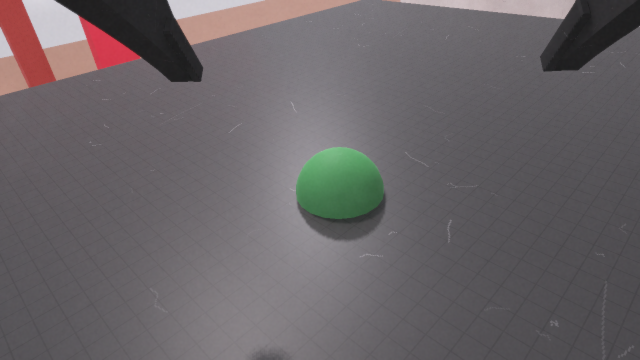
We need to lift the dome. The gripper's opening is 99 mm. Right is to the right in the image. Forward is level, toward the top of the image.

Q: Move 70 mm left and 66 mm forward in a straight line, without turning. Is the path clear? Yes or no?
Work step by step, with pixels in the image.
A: Path of the gripper's tip: (365, 70) to (190, 30)
Height above the table: 73 mm to 73 mm
Nothing is in the way.
Answer: Yes
